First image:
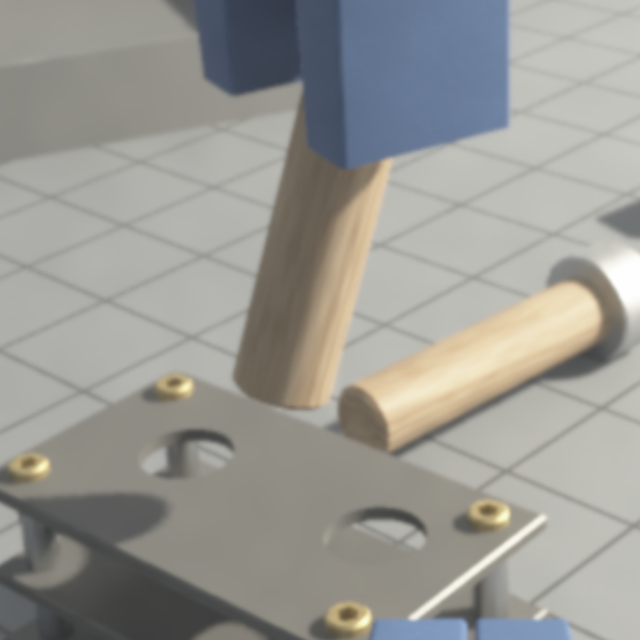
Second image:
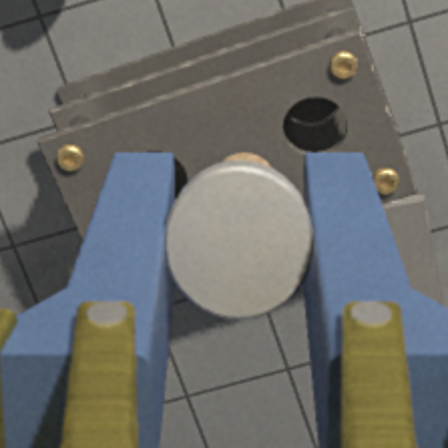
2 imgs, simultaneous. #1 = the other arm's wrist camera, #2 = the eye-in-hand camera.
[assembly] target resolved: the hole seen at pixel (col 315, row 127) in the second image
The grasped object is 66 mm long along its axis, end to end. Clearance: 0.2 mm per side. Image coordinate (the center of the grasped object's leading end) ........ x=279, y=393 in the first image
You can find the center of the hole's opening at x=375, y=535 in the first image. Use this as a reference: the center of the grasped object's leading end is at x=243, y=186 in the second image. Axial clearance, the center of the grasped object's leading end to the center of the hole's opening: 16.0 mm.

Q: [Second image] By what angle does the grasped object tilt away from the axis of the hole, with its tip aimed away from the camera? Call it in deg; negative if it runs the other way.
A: 21

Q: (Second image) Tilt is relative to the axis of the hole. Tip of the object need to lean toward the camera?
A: Yes

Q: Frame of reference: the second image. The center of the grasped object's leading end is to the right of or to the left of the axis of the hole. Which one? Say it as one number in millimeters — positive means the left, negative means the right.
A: 15.2

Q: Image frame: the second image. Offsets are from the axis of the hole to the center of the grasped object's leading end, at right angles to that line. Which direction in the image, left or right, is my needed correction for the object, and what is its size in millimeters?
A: Right, 15.2 mm

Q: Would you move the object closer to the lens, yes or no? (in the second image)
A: Yes

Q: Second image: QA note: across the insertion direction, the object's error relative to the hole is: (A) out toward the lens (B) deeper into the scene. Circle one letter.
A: B
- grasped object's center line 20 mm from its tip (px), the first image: x=315, y=250
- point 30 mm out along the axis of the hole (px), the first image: x=360, y=331
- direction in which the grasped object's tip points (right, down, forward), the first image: [-0.26, 0.93, 0.26]
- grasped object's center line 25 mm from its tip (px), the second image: x=242, y=203
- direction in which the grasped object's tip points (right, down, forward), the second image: [0.02, 0.07, 1.00]
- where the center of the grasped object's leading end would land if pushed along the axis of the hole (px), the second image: x=243, y=150
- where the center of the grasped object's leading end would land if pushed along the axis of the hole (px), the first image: x=289, y=496

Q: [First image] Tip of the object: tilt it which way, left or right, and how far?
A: 18° to the right

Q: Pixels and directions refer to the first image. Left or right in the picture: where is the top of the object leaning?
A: Right
